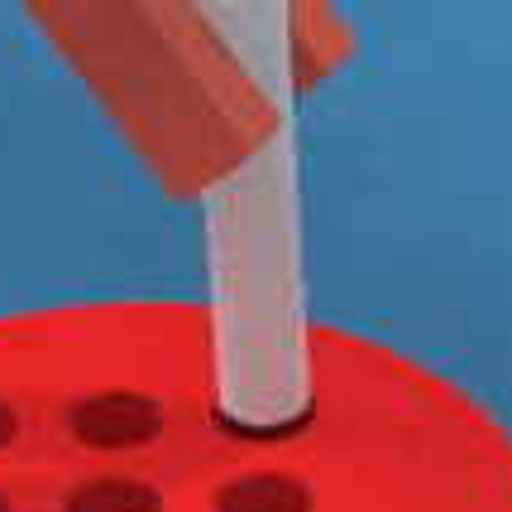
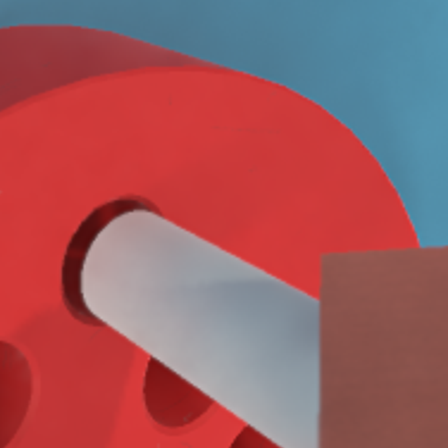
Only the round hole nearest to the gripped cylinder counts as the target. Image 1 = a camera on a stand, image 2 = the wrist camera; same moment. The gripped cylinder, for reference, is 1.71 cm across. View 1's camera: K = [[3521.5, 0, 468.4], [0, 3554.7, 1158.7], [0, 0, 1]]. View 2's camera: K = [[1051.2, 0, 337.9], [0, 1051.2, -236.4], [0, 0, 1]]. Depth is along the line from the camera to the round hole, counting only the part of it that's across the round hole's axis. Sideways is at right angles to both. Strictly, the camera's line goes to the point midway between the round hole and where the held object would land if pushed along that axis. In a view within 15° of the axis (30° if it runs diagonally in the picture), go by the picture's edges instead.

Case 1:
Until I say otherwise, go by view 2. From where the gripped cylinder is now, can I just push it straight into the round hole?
Yes. It's lined up and straight, so push it straight in.
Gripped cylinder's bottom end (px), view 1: (265, 405)
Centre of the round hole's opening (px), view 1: (263, 410)
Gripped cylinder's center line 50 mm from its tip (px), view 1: (249, 173)
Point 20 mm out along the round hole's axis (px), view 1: (257, 320)
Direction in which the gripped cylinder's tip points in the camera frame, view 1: [0.02, 0.68, 0.73]
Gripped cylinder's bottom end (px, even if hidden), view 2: (122, 261)
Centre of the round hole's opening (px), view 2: (116, 259)
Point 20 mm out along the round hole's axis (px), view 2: (185, 301)
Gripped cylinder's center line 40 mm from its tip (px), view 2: (276, 355)
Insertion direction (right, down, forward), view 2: [-0.68, 0.03, 0.74]
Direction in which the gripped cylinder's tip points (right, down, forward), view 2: [-0.68, 0.03, 0.74]
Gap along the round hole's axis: 0.12 cm
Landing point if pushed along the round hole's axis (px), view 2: (118, 259)
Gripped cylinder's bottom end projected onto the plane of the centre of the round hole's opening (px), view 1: (265, 411)
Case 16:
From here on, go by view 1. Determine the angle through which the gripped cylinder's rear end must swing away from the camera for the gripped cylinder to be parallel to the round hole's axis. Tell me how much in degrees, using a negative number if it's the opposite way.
0
